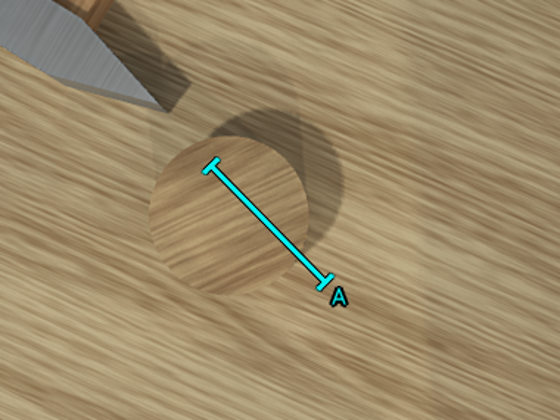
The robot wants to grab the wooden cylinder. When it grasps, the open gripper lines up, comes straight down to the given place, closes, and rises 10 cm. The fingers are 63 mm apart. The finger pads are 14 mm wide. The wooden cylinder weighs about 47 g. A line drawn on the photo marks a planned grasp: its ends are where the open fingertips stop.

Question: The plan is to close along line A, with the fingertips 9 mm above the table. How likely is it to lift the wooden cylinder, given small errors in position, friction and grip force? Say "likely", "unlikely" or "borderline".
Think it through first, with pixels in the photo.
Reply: Open fingertips: [211, 165] and [325, 282]
Way in: a finger hits the wooden cylinder at [190, 172].
Answer: unlikely
